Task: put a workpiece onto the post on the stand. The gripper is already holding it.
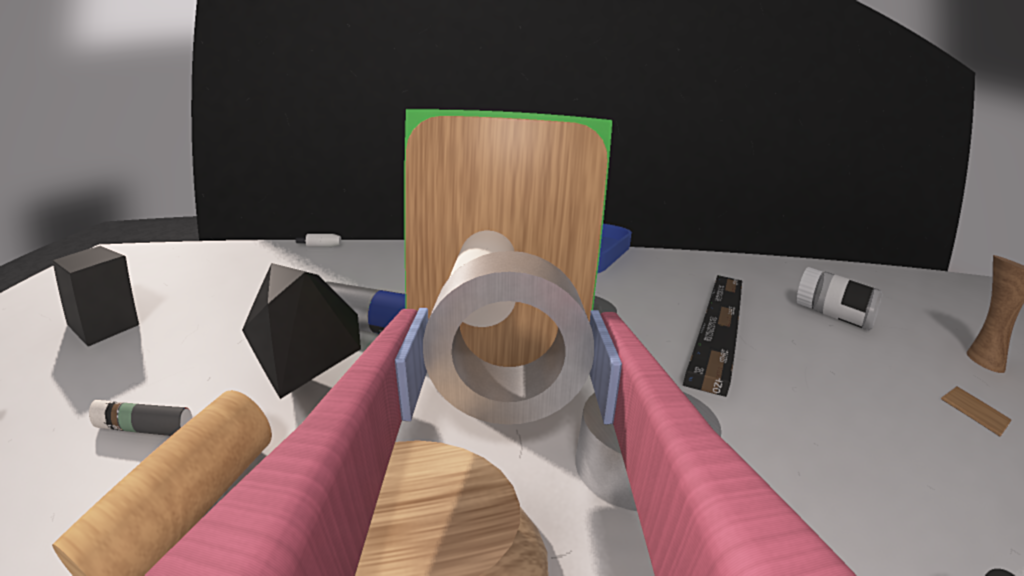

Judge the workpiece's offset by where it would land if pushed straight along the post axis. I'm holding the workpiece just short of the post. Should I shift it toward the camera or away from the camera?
I should shift it toward the camera.

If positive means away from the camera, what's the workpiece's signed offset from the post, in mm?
+8 mm

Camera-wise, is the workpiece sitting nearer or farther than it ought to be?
farther

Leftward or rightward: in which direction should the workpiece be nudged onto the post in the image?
Leftward

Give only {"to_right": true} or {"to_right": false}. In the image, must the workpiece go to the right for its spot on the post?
{"to_right": false}
